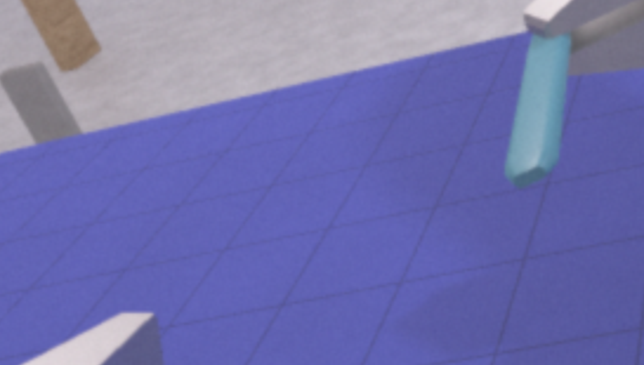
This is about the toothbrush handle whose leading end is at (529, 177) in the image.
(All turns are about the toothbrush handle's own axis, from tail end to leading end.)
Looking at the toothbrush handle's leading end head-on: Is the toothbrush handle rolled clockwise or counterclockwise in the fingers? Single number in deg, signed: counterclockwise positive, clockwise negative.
10
